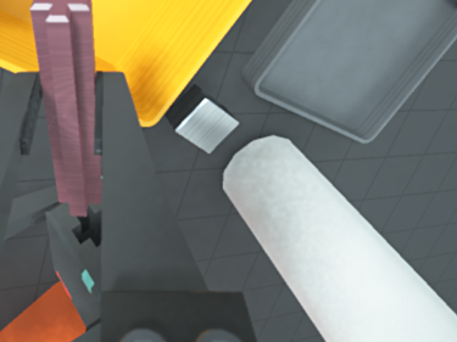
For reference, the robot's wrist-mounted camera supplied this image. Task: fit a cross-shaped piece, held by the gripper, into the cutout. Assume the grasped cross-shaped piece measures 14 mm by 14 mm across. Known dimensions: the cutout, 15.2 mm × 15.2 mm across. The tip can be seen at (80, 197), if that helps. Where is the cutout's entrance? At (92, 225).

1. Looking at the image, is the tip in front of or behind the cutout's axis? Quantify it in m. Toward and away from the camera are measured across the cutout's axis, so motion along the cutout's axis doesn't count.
In front, 0.005 m
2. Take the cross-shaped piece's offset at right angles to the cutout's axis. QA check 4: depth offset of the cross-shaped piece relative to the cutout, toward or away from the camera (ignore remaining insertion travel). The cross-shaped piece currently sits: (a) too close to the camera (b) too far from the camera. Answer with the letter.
a
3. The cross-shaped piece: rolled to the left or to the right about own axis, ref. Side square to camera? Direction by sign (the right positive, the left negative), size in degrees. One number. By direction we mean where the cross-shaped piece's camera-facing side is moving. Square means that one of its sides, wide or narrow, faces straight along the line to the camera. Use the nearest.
-12
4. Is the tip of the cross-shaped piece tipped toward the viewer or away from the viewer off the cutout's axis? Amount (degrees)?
Toward, 2°
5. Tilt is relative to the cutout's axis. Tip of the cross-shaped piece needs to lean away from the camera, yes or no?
Yes
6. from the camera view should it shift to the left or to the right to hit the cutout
to the right
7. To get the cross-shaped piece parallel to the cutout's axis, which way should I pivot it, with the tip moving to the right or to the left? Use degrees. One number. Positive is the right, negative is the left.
-1
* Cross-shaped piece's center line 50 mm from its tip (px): (70, 95)
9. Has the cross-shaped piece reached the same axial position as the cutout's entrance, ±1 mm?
No
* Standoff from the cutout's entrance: 0.030 m
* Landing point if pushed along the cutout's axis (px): (83, 238)
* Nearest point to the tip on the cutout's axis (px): (91, 183)
